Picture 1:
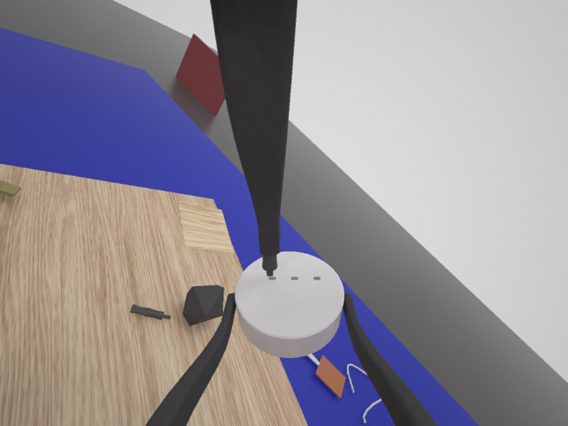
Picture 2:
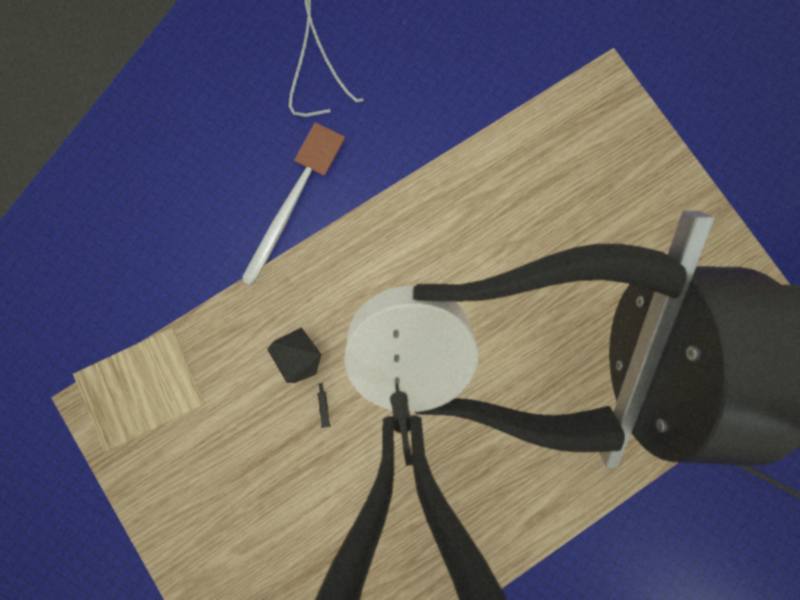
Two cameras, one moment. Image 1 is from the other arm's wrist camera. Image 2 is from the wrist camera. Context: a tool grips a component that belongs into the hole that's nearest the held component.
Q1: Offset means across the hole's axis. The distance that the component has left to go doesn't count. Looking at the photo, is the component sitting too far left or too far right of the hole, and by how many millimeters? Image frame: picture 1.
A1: Too far left, 1.1 mm
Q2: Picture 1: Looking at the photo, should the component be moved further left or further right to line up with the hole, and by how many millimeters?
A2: Further right, 1.1 mm
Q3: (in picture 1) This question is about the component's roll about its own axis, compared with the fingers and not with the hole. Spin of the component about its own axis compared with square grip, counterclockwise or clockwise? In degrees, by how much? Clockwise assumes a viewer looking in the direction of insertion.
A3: Hard to tell from this view: somewhere between 23 degrees clockwise and 11 degrees counterclockwise. A closer look or another angle would help.
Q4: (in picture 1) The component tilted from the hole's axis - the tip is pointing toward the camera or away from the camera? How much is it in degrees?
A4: Away, 5 degrees
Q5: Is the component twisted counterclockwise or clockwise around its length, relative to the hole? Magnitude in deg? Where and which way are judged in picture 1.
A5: Hard to tell from this view: somewhere between 6 degrees clockwise and 28 degrees counterclockwise. A closer look or another angle would help.
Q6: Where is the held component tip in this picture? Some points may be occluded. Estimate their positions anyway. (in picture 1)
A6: [269, 275]
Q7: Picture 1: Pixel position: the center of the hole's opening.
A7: [272, 278]
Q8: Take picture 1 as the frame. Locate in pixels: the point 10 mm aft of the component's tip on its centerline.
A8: [269, 262]
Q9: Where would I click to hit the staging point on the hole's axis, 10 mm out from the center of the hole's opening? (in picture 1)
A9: [271, 264]
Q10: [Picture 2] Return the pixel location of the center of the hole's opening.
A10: [397, 381]
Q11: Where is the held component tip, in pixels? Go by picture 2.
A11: [396, 386]
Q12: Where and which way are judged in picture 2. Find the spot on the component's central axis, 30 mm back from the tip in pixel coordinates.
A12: [405, 442]
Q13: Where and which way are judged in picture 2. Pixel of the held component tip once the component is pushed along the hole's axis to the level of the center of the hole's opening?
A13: [396, 383]
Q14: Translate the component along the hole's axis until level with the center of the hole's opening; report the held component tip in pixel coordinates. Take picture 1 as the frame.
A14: [270, 278]
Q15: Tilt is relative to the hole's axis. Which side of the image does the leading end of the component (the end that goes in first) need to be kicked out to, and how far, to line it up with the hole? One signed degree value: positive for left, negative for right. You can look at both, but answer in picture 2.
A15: -5°
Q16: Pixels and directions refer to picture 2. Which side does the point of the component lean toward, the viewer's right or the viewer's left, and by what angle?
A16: The viewer's left, 5°
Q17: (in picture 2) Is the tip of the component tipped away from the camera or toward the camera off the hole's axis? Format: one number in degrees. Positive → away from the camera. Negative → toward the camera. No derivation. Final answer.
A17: 2
